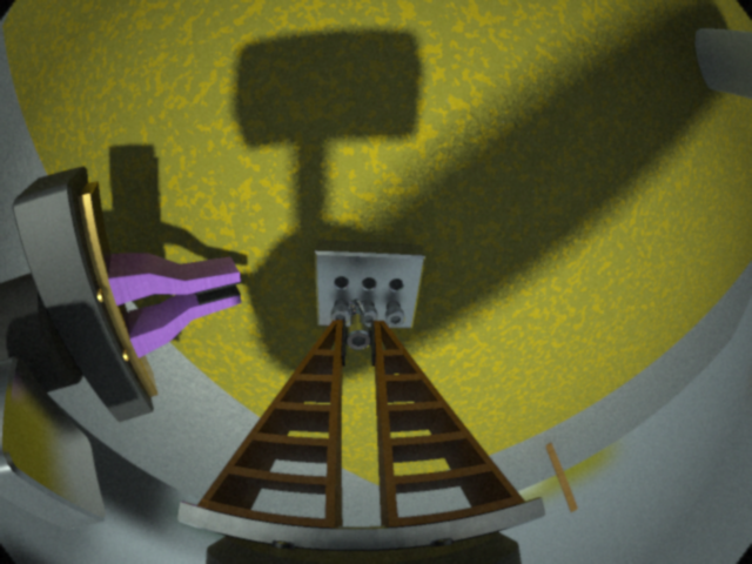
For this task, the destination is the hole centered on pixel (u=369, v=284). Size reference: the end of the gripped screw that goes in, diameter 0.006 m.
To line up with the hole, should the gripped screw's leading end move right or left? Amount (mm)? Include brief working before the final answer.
Tip at [356, 303], hole at [369, 284]
Gap along the axis ≈ 16.5 mm
Pushed straight in, it lands at [357, 283]
Its miss has a component of 12.0 px left
Scale that way ≈ 2.15 px/mm
Offset = 12.0 / 2.15 = 5.6 mm
=> right, 5.6 mm
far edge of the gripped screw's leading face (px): [357, 309]
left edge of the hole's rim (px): [362, 284]
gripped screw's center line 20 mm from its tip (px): [358, 335]
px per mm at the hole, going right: 2.1
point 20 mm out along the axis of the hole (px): [370, 310]
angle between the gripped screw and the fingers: 11°
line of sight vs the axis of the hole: 32°
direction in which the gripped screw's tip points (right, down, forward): [-0.08, -0.50, 0.86]
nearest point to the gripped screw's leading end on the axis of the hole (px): [370, 305]
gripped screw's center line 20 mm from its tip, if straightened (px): [356, 336]
